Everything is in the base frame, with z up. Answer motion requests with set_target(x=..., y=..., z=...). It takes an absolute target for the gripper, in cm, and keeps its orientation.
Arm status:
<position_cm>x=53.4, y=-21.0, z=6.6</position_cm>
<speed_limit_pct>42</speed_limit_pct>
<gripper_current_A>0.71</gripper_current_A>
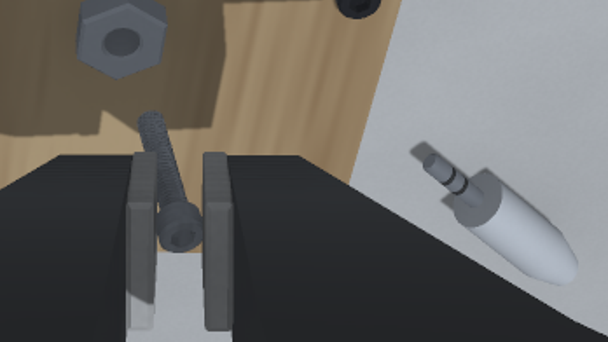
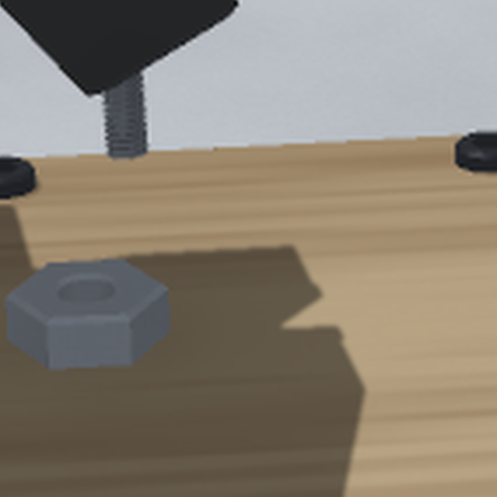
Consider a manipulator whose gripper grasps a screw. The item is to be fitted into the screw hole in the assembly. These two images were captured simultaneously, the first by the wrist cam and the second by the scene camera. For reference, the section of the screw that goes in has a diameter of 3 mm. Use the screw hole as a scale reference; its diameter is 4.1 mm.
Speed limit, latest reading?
42%

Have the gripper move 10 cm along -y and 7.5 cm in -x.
set_target(x=45.9, y=-31.0, z=6.6)
